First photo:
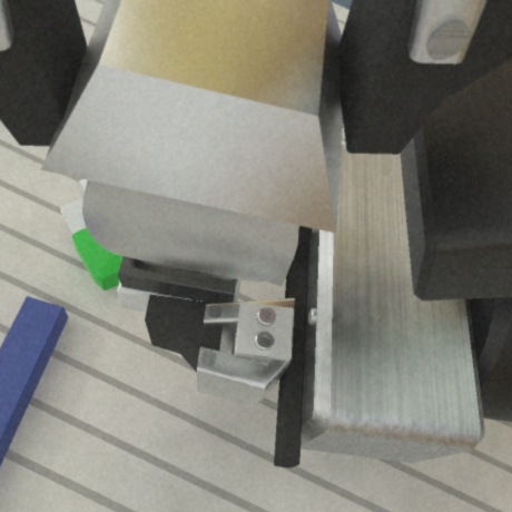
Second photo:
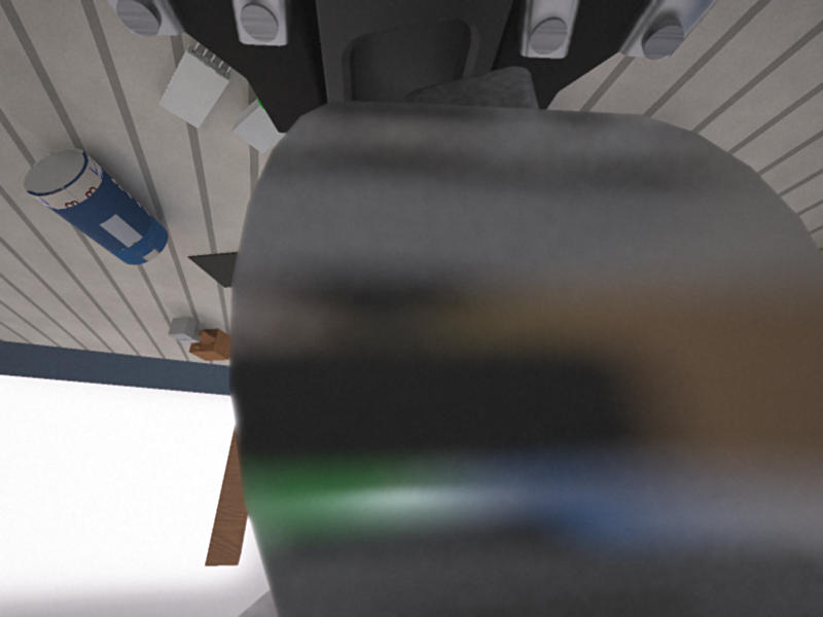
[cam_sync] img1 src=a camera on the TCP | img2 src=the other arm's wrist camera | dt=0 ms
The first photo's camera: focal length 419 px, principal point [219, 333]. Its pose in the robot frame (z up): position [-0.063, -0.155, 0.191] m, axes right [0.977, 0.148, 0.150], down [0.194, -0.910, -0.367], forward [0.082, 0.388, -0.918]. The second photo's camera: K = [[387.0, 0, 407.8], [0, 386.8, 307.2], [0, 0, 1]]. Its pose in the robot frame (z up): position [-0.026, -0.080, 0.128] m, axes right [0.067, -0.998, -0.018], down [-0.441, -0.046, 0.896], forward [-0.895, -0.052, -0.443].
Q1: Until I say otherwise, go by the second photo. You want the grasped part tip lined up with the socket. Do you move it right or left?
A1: left

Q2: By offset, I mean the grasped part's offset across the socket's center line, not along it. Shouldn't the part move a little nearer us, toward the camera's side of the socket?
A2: No

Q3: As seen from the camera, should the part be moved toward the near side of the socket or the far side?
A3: far

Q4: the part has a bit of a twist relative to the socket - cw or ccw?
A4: ccw

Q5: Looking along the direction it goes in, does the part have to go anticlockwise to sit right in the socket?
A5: No

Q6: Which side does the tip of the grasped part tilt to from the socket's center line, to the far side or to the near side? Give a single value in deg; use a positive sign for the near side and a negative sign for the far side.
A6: -5

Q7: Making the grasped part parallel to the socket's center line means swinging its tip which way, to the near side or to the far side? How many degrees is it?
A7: 5° to the near side

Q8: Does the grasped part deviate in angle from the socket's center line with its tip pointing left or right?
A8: left

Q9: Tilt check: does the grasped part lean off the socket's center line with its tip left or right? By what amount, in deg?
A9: 2° left
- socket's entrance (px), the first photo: [183, 252]
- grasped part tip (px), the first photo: [191, 251]
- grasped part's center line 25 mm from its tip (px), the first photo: [199, 196]
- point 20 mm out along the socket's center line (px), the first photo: [180, 213]
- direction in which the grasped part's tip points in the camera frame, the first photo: [-0.14, 0.33, 0.93]
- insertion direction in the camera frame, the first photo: [-0.05, 0.38, 0.93]
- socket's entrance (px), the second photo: [402, 119]
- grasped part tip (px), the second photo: [447, 162]
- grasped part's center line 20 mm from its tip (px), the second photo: [457, 289]
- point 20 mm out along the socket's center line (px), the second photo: [399, 230]
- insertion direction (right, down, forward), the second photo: [0.02, -0.94, 0.35]
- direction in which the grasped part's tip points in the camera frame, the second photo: [-0.02, -0.90, 0.43]
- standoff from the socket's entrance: 11.2 mm
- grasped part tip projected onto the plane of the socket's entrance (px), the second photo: [445, 101]
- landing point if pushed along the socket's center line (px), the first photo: [191, 271]
